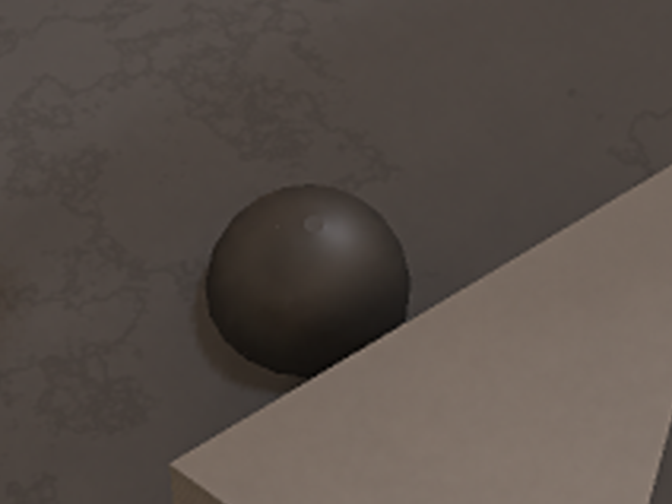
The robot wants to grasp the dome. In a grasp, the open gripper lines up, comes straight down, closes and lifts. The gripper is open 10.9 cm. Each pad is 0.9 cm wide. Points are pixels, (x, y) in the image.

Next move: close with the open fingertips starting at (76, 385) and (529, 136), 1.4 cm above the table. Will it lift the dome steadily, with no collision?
No.
